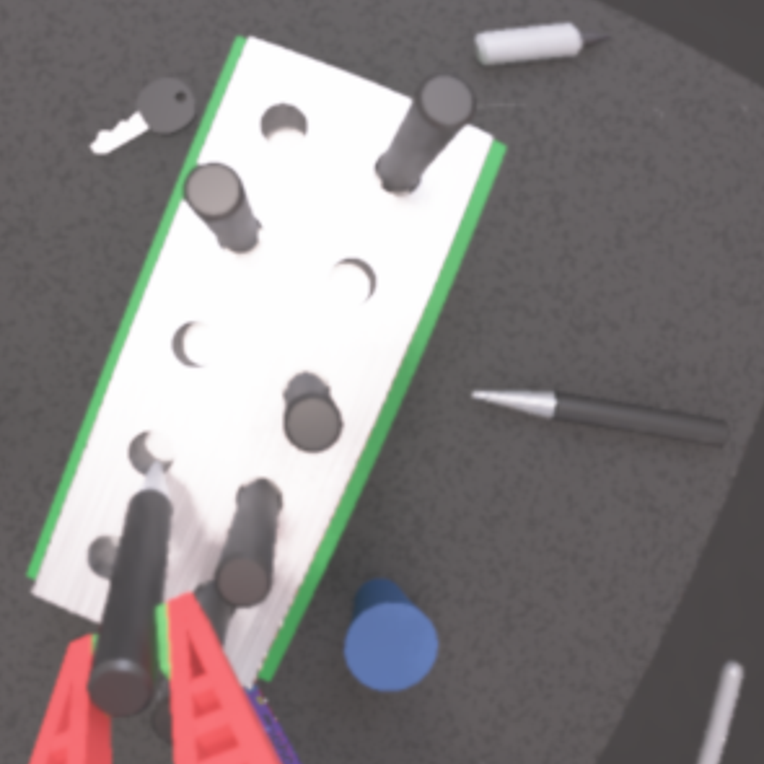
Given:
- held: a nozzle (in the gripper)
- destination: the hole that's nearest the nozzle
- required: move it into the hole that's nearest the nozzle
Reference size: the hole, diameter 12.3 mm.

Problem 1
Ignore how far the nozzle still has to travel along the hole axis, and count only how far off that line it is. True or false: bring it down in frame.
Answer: False
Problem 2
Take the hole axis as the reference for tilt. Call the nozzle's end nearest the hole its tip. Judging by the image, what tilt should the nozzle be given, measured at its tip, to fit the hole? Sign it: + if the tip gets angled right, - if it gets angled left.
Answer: 5°
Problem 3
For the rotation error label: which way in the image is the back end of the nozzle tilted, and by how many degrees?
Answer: Right, 5°
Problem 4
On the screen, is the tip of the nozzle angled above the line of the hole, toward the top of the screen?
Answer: Yes
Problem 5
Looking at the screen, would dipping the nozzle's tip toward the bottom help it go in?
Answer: Yes
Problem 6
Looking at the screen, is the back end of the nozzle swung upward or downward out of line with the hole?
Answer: downward
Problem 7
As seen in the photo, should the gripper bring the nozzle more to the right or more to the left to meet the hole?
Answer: It should bring it more to the left.
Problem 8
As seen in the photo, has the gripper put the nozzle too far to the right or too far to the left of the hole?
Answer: It has put it too far to the right.
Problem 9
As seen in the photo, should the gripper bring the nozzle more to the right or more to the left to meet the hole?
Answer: It should bring it more to the left.
